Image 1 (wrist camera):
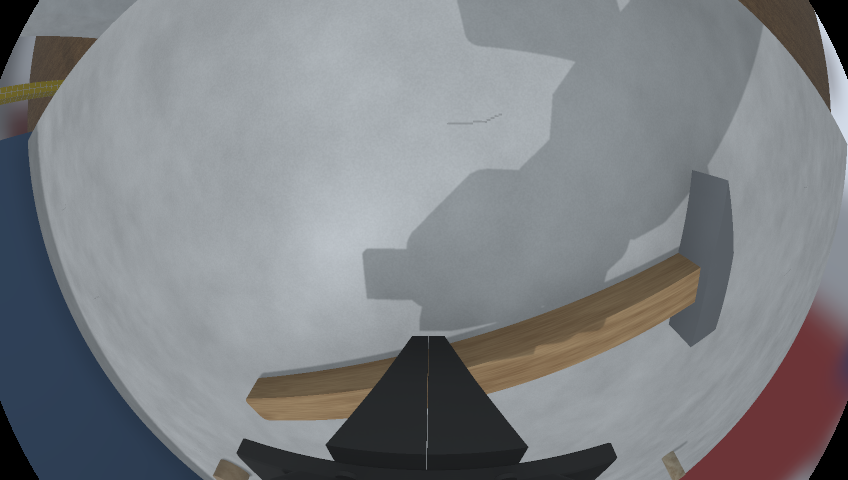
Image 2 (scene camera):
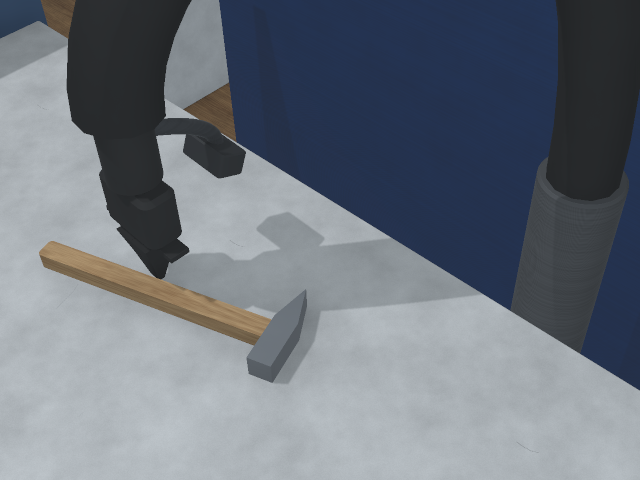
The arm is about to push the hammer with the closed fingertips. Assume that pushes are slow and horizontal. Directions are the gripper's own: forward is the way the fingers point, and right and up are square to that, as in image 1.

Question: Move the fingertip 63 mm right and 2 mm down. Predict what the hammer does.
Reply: It slides, and turns counterclockwise by about 15° (seen from above).

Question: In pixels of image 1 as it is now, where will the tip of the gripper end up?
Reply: [570, 336]

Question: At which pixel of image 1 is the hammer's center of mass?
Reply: [678, 290]
